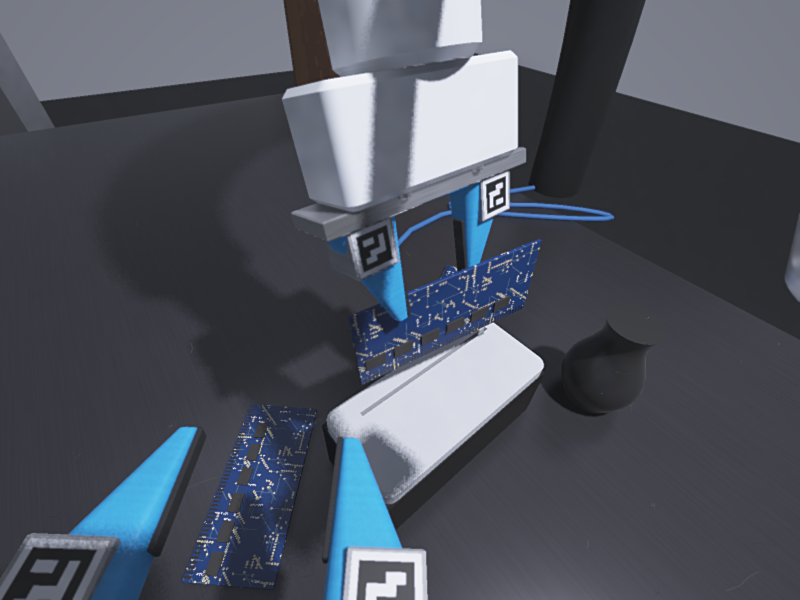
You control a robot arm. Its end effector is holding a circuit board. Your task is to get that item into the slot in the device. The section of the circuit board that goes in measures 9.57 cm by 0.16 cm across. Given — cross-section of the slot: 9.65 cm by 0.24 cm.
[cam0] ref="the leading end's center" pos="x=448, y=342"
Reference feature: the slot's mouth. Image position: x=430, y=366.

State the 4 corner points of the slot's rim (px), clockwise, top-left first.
x=362, y=411, x=483, y=327, x=485, y=330, x=365, y=414
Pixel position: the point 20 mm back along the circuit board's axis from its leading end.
x=450, y=314
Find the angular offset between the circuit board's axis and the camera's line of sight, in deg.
40
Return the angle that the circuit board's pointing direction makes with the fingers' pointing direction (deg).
15
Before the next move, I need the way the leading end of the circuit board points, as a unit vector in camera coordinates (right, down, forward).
[0.04, 0.72, 0.69]
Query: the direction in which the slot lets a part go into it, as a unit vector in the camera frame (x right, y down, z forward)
[-0.04, 0.72, 0.69]
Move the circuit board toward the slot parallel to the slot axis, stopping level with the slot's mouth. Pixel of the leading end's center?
x=441, y=378
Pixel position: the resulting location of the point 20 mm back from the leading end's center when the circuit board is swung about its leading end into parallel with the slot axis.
x=453, y=314
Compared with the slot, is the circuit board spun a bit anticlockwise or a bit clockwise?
clockwise
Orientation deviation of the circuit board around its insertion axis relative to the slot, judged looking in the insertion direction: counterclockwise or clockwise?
clockwise
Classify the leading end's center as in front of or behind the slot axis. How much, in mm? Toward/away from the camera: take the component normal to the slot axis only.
6.4 mm in front
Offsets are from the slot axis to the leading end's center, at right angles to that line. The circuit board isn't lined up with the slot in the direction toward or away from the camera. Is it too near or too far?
Too near
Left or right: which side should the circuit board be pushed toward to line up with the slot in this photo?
left
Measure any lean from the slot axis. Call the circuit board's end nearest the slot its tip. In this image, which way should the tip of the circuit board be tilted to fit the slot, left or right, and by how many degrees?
Left, 4 degrees
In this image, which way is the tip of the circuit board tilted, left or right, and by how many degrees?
Right, 4 degrees
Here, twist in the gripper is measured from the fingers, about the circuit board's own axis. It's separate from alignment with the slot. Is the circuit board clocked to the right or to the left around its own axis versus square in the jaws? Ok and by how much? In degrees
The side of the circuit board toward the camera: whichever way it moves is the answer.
11 degrees left
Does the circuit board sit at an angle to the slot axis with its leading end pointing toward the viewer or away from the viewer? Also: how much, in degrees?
1 degree away
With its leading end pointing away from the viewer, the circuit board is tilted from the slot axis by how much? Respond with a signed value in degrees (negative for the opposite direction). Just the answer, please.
1
